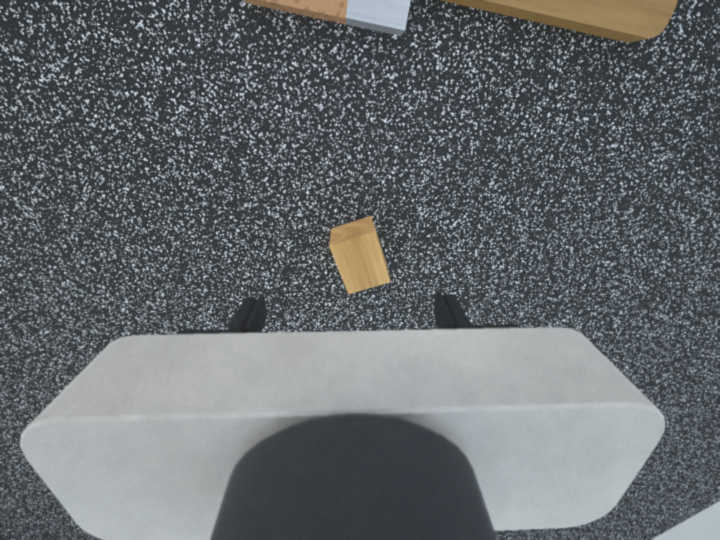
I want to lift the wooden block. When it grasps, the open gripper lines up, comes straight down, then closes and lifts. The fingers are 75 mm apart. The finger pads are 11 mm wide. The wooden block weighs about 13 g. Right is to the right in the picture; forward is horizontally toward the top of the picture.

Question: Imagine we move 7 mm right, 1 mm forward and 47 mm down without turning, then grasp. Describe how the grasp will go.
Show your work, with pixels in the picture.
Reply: Open fingertips: (297, 257) and (427, 256)
Their height above the table: 17 mm
Way in: clear.
The fingers overlap it by 9 mm from their tips.
Width at the pads: 29 mm
Once gripped, the pads press on it about 10° from head-on.
Weight: about 13 g
Center of mass: (360, 254), 0 mm horizontally from the middle of where it's gripped
The pads can hold that.
Answer: It's held firmly, and lifts cleanly.
